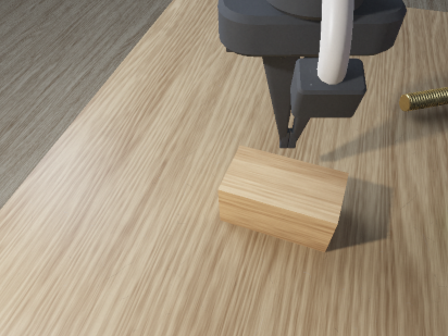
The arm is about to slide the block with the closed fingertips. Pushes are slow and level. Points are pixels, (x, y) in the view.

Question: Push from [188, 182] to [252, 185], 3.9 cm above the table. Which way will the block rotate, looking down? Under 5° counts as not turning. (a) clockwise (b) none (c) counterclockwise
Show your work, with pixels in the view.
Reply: In the view, it goes mostly right.
The center of mass is at [281, 197]. Projected to the push's height, it's at [283, 186].
The push's line passes through the center of mass.
Pushing right, through the center of mass, slides it with almost no turn.
Answer: b
